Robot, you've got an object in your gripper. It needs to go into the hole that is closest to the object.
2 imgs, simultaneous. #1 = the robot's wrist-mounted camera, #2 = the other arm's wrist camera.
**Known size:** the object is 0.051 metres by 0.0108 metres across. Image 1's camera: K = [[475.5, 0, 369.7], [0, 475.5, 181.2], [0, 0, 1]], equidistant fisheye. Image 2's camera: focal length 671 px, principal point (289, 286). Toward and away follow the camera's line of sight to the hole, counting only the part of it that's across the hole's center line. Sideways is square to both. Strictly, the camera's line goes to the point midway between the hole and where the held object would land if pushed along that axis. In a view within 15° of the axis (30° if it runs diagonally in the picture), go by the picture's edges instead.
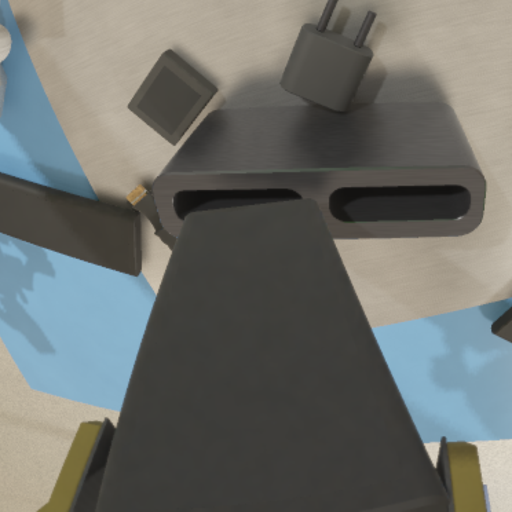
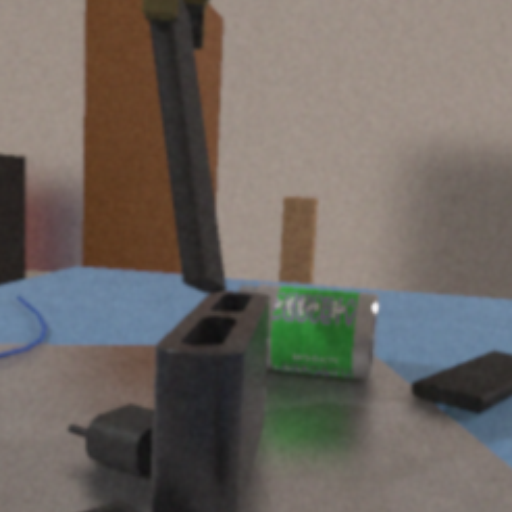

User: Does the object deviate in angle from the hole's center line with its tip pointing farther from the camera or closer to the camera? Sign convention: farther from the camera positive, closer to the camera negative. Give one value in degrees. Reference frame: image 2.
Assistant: -16
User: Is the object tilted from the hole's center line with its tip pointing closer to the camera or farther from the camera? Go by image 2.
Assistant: closer
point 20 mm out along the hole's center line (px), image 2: (213, 280)
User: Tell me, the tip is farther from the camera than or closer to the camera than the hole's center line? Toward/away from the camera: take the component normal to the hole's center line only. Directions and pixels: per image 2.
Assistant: farther
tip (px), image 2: (206, 288)
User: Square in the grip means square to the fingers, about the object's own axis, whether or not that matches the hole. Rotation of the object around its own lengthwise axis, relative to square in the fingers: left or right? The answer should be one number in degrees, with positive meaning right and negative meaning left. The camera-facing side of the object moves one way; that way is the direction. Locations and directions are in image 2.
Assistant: 1
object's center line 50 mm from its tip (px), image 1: (252, 280)
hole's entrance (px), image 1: (236, 207)
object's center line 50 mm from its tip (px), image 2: (191, 172)
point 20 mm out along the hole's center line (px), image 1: (223, 235)
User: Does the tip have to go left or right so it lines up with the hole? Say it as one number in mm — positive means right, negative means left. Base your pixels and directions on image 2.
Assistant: 2.7
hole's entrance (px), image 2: (211, 329)
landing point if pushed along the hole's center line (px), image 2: (205, 323)
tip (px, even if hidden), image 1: (251, 218)
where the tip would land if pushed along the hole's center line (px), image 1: (259, 197)
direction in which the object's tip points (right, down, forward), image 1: [-0.23, -0.27, 0.93]
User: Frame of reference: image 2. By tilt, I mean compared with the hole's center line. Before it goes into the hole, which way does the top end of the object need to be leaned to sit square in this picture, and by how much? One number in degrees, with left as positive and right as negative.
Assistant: -10°
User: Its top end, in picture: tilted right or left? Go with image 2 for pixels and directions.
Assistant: left
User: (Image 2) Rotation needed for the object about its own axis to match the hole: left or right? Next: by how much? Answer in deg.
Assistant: 0°
